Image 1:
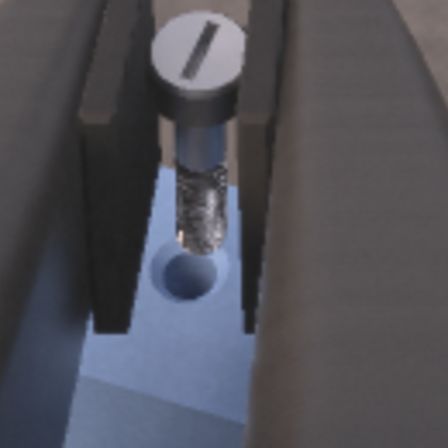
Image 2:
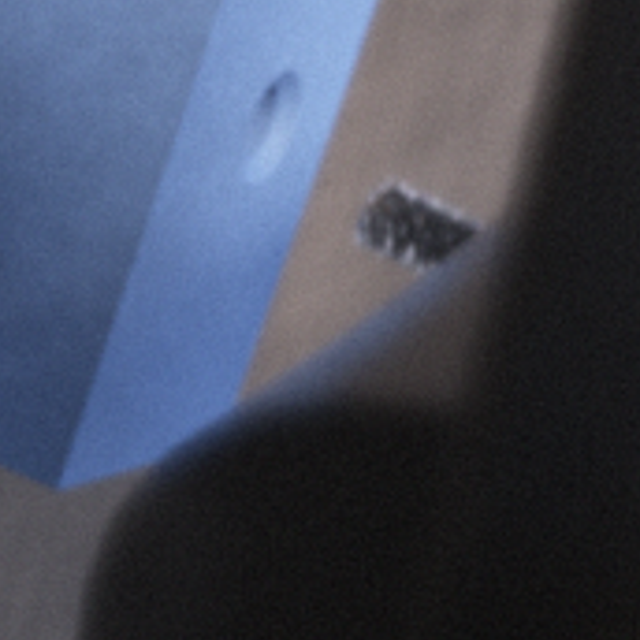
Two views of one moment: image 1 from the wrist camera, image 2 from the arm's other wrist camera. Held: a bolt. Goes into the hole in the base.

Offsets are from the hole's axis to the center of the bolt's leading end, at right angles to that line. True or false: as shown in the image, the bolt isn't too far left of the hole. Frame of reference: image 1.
True

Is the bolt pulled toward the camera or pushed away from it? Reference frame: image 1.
pulled

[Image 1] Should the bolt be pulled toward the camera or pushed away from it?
pushed

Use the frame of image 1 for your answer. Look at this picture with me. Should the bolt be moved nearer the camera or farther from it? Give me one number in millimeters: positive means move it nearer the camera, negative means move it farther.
-2.0 mm

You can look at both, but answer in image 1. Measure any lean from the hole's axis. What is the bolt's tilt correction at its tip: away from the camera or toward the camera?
The tip needs 3° toward the camera.

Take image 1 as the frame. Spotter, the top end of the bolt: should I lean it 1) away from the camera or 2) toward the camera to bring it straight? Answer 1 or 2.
1

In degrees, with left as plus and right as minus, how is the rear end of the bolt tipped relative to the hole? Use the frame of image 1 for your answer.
-2°
